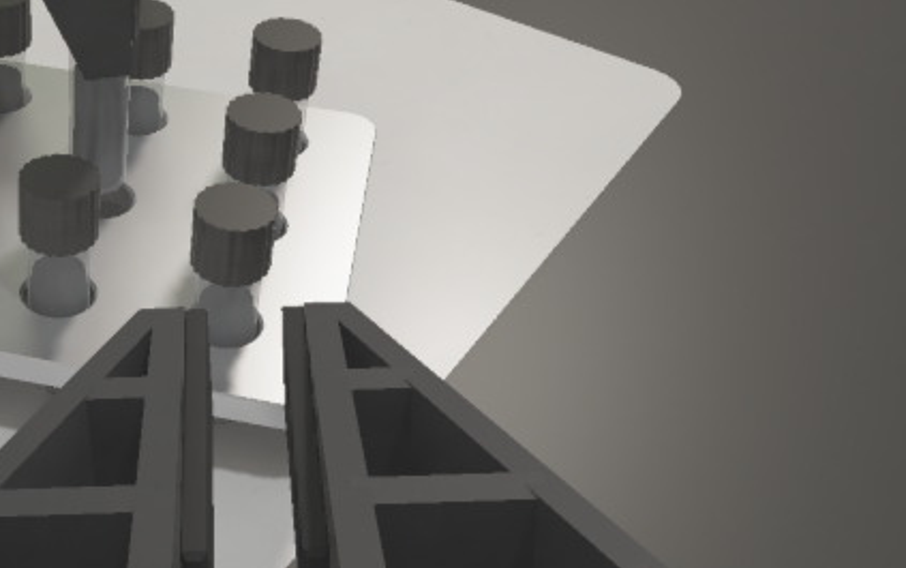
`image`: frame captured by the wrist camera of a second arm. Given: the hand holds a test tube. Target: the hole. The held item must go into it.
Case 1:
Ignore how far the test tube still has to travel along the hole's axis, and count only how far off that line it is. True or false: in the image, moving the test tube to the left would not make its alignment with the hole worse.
False

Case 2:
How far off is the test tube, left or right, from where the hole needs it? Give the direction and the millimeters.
1 mm left

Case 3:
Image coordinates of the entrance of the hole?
(100, 197)

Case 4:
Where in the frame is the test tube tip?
(97, 179)

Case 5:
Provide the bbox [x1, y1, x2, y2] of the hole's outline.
[68, 179, 132, 216]

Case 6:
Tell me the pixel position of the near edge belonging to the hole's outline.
(100, 216)

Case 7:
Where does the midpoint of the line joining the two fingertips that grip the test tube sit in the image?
(108, 45)

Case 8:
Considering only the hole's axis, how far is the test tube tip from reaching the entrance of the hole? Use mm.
4 mm

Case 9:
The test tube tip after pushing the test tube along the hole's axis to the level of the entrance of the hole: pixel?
(96, 195)
